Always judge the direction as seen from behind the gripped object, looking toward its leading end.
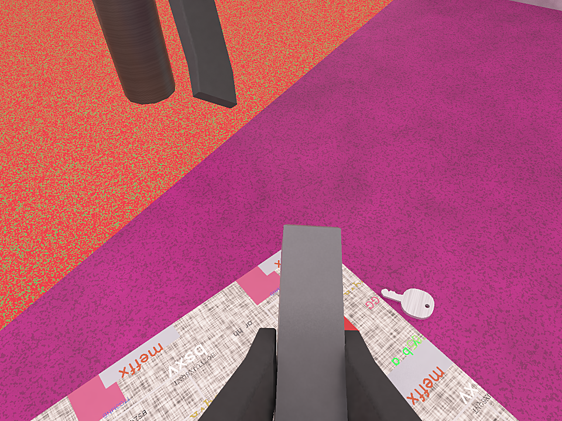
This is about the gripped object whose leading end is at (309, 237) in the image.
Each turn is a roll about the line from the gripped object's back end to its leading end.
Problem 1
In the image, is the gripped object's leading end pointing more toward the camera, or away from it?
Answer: Away
